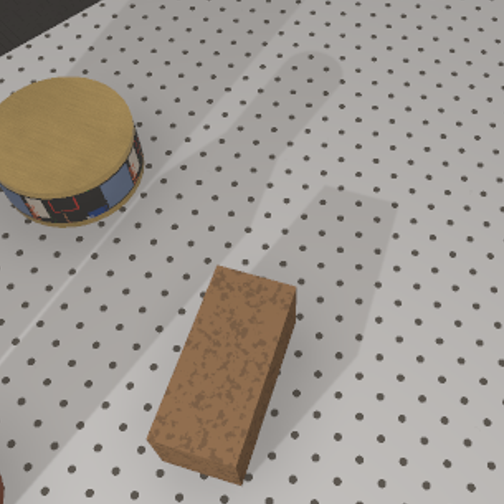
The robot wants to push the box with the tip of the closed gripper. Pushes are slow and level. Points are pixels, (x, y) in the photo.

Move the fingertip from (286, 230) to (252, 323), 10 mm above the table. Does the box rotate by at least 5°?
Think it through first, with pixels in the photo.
In the photo, it goes mostly down.
The center of mass is at (229, 374). Projected to the push's height, it's at (231, 381).
The push's line passes through the center of mass.
Pushing down, through the center of mass, slides it with almost no turn.
Answer: No.
